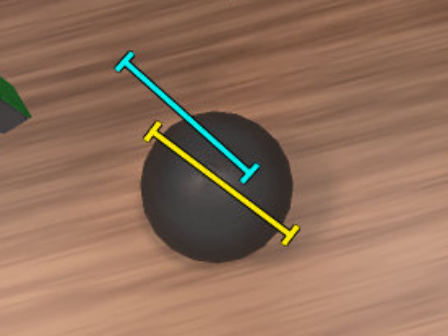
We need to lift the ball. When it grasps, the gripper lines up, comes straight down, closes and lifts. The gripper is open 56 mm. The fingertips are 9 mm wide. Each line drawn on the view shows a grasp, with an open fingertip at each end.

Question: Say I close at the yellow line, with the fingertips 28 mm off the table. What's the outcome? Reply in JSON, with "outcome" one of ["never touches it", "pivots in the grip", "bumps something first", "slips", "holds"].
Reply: {"outcome": "holds"}
